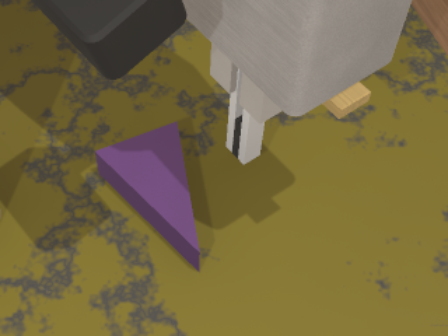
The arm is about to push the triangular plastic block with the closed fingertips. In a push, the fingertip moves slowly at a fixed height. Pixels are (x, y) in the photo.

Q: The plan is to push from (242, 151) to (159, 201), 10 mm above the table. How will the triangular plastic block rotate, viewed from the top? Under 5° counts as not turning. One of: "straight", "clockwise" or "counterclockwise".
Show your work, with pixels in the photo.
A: In the photo, it goes mostly left.
The center of mass is at (156, 183).
The push's line passes below the center of mass.
Pushing left, below the center of mass, turns it clockwise.
Answer: clockwise
